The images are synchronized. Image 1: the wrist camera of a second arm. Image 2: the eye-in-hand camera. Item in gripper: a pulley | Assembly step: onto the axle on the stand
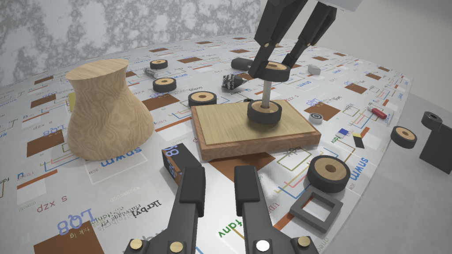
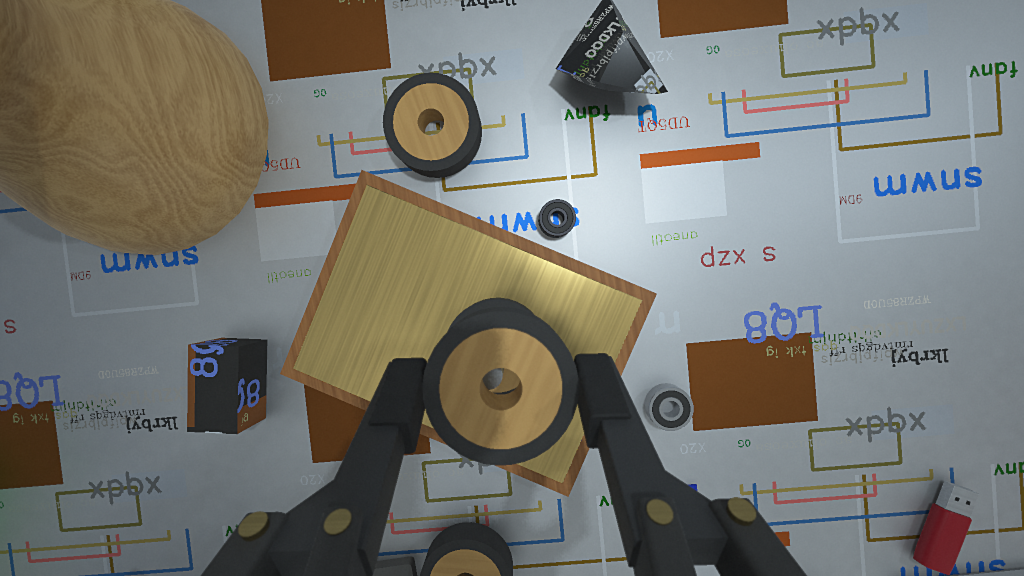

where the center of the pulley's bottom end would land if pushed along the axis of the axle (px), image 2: (501,374)
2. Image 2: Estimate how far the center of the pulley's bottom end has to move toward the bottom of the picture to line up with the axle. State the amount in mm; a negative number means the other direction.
+0.2
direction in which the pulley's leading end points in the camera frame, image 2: [-0.02, -0.05, 1.00]
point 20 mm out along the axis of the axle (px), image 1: (270,61)
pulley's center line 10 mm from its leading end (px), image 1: (272,68)
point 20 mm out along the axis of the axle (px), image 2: (481,394)
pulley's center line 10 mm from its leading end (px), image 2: (501,385)
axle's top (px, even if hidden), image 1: (268,77)
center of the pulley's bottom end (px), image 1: (270,76)
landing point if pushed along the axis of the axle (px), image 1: (270,77)
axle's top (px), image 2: (487,375)
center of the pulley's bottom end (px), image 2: (501,375)
